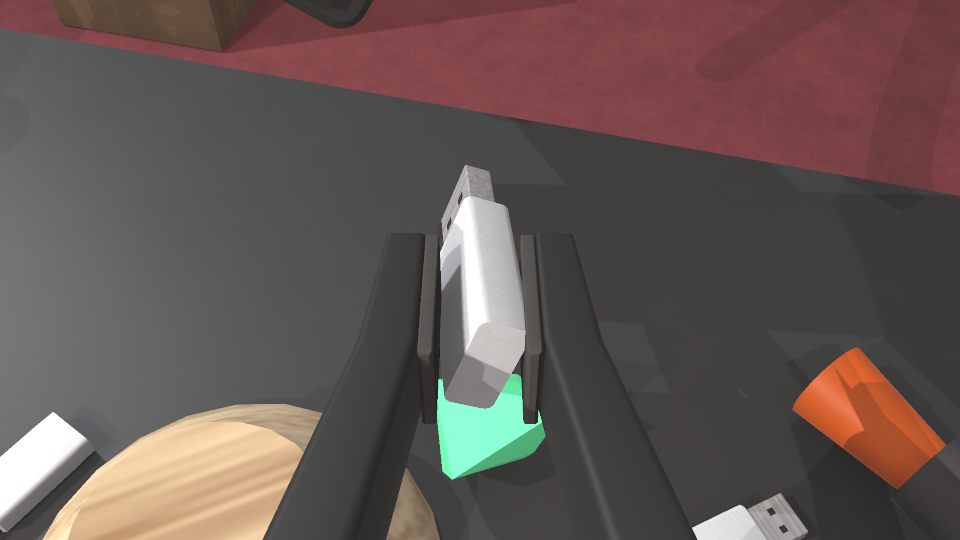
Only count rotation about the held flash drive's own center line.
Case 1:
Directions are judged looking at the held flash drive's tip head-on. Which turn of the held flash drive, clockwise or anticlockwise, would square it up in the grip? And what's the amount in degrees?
Clockwise, 21°
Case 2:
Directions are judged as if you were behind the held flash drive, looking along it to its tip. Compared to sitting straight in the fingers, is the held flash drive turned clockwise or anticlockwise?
Clockwise
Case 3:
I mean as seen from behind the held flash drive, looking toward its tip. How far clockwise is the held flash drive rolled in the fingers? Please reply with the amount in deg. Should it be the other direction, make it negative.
21
